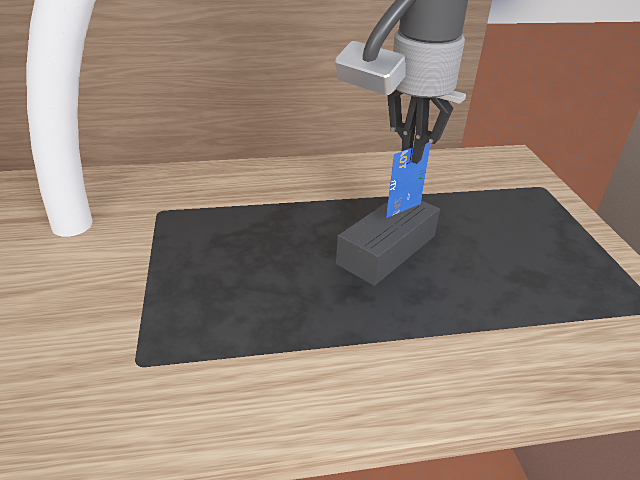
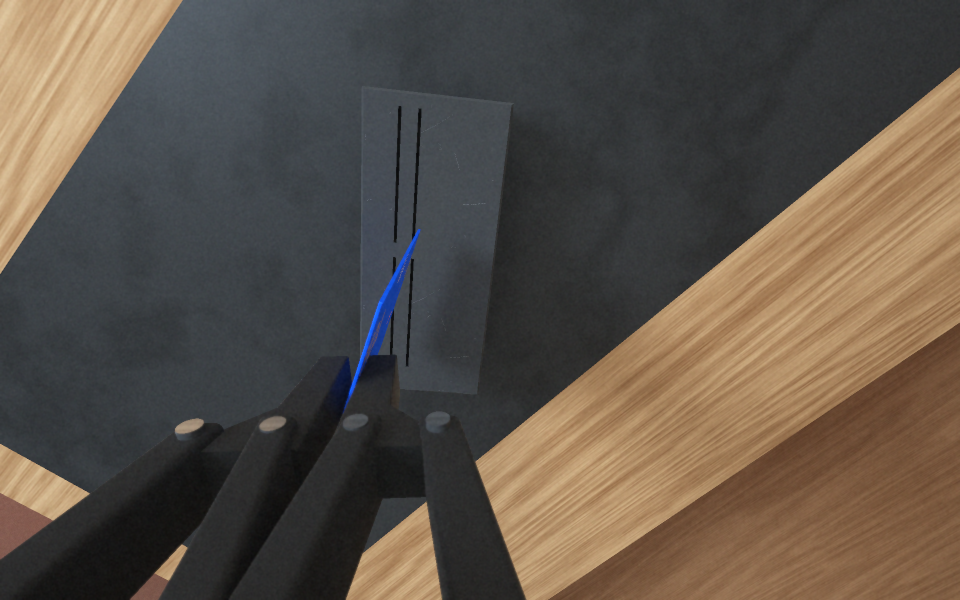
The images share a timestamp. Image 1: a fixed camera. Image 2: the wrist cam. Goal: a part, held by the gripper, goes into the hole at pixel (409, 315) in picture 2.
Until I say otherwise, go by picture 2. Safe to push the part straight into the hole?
Not yet. Turn the part 15° counterclockwise, as seen from its rear end. Shift the part 7.5 mm right and 16.8 mm to the far side. Then slide it straight in.
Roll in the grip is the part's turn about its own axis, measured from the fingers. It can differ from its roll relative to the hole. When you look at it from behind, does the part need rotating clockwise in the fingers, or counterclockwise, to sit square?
counterclockwise
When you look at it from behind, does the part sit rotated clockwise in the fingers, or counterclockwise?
clockwise
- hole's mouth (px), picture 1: [407, 214]
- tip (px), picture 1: [403, 210]
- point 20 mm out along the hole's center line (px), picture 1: [409, 200]
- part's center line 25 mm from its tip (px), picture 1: [406, 193]
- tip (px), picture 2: [398, 290]
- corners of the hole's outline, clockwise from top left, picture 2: [410, 260], [413, 261], [408, 364], [405, 364]
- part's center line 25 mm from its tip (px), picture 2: [389, 311]
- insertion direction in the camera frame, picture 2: [-0.03, -0.37, 0.93]
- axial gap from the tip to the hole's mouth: 16.2 mm
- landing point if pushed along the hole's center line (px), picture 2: [403, 277]
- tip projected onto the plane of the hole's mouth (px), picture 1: [401, 221]
